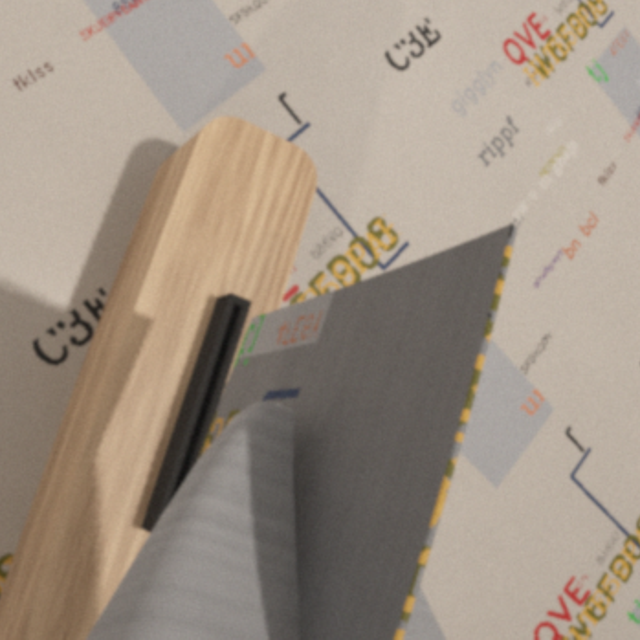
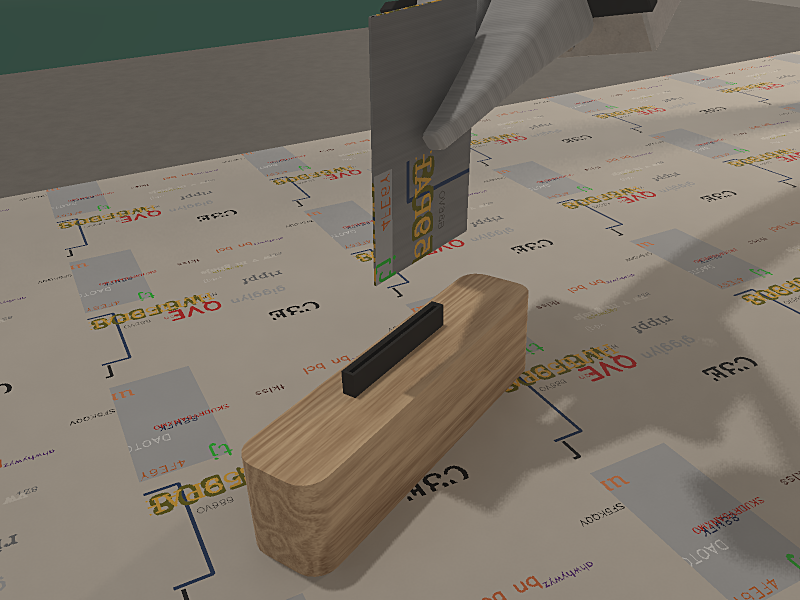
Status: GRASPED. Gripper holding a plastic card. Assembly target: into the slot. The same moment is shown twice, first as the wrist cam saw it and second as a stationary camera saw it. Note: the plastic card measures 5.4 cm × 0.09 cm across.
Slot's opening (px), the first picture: [203, 415]
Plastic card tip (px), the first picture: [204, 446]
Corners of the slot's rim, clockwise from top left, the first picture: [235, 305], [241, 308], [170, 528], [163, 526]
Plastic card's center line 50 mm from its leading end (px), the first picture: [310, 456]
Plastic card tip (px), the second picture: [423, 256]
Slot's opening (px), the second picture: [395, 335]
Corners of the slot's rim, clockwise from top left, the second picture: [349, 369], [432, 304], [436, 305], [353, 370]
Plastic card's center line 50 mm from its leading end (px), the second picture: [425, 119]
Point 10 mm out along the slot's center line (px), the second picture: [394, 312]
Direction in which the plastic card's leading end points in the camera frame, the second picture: [0.00, 0.86, 0.51]
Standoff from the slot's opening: 3.08 cm
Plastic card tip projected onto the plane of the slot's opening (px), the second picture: [425, 330]
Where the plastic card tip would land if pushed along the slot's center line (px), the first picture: [158, 439]

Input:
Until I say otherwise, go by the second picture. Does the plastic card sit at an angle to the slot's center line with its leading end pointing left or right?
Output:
Left

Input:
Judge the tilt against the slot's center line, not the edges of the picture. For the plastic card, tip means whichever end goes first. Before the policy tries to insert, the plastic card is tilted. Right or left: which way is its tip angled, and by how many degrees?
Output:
Left, 2.1 degrees

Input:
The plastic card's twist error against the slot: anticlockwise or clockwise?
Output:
The twist error is clockwise.

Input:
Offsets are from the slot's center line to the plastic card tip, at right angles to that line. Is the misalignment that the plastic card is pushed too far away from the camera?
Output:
Yes

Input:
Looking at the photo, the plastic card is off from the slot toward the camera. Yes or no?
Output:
No

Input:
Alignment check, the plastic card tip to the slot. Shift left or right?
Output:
Left

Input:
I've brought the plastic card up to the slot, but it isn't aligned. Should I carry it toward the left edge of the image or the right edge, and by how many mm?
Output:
The left edge, 11.2 mm

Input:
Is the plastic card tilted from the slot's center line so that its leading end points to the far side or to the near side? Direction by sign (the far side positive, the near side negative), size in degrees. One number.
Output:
+1.6

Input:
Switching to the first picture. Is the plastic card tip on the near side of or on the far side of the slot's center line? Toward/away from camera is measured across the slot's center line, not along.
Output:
Near side

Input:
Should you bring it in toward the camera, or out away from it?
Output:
Out away from it

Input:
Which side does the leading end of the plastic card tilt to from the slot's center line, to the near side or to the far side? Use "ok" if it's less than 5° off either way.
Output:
ok

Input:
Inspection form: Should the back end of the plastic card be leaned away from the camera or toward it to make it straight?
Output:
The back end should be leaned 2.6° away from the camera.
